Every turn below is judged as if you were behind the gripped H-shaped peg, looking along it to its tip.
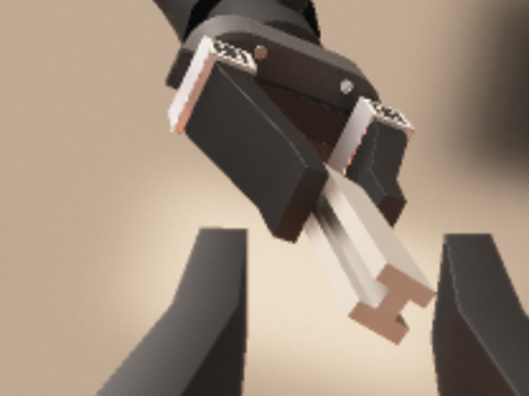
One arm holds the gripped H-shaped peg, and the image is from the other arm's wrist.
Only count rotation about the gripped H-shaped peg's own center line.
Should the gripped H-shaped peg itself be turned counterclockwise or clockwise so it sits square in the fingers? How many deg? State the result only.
clockwise, 12°

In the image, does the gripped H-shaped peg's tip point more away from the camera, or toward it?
toward
